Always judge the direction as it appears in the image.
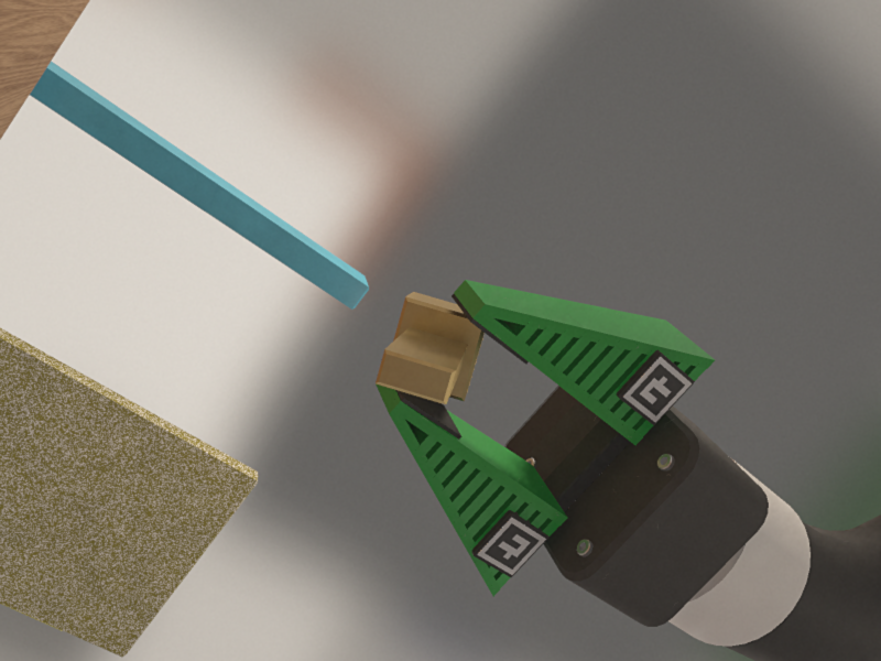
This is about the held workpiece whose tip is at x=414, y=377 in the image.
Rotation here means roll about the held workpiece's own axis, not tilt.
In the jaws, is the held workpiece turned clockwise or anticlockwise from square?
Anticlockwise
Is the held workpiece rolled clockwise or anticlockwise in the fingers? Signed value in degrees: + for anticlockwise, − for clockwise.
24.9
